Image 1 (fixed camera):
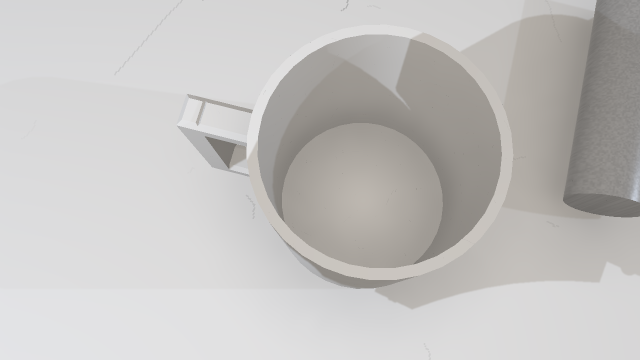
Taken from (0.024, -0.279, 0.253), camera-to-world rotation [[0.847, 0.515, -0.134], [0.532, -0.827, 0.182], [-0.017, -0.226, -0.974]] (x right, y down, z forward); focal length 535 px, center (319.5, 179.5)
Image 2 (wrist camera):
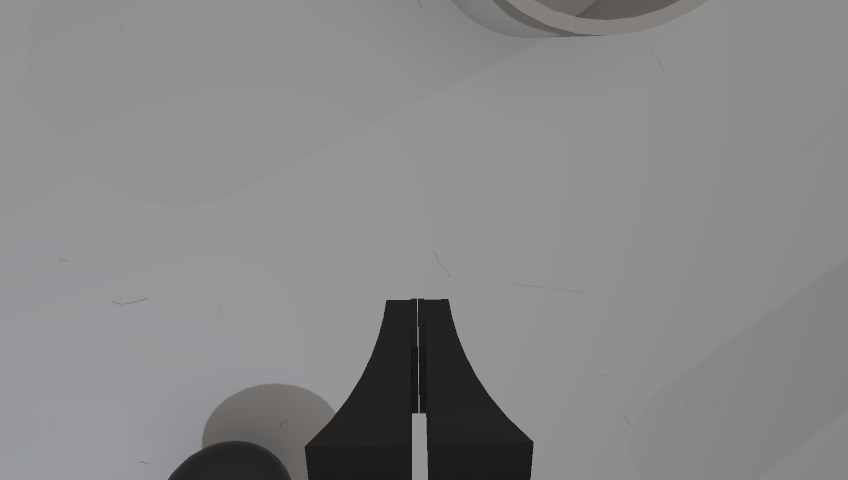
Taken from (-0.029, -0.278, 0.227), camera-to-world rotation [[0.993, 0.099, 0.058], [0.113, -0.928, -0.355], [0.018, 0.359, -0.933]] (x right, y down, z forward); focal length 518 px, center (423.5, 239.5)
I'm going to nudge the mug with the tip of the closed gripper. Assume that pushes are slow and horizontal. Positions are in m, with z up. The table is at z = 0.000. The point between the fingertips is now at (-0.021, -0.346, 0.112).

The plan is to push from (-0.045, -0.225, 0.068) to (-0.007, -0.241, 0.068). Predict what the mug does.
It slides, and turns counterclockwise by about 15° (seen from above).
